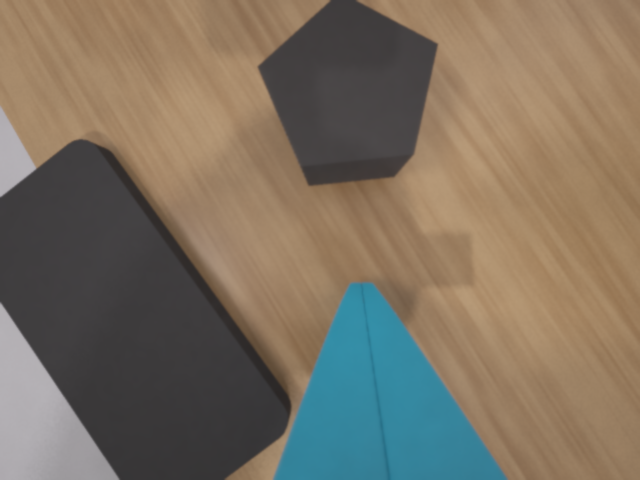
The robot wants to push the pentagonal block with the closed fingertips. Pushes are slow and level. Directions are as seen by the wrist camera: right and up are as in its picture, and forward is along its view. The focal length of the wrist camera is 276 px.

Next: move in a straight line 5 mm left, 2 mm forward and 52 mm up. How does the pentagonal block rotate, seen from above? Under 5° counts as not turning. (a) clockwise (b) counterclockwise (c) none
c

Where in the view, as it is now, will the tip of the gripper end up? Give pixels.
(348, 149)

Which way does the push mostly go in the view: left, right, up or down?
up

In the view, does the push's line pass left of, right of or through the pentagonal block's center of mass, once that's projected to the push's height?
Through it

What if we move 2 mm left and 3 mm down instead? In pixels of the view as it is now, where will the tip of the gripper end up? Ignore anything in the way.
(356, 295)
